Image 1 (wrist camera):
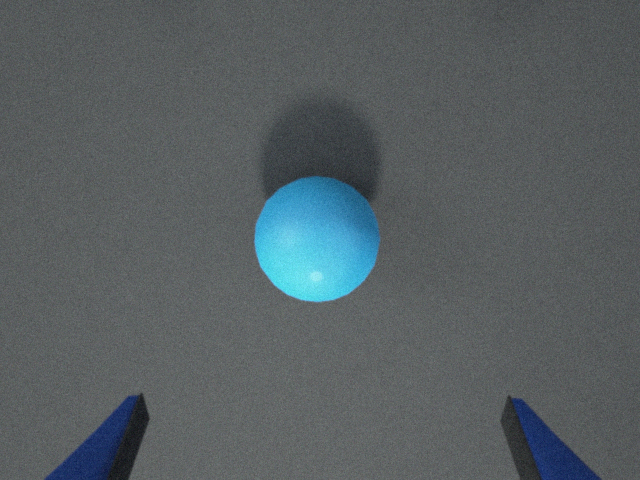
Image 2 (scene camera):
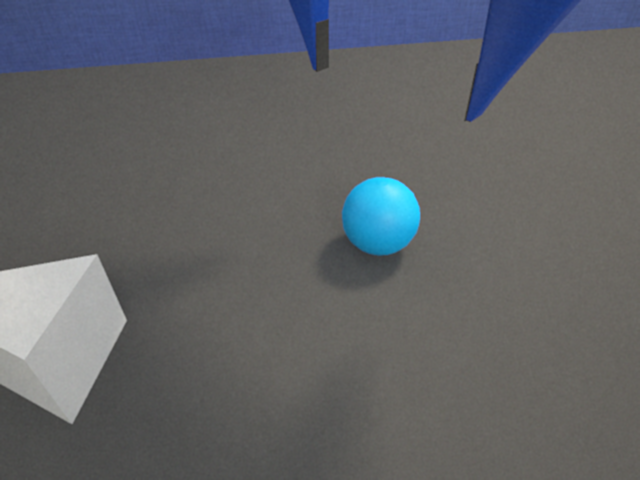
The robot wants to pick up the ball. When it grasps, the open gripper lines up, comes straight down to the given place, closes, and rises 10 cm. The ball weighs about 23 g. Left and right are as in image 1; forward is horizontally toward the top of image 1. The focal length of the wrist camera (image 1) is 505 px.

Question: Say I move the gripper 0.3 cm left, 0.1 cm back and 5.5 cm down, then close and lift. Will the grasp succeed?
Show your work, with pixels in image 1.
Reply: Open fingertips: (189, 265) and (442, 266)
Their height above the table: 3.4 cm
Way in: clear.
The fingers overlap it by 0.7 cm from their tips.
They meet a corner or a slope.
That's too steep for friction to hold.
Answer: No.
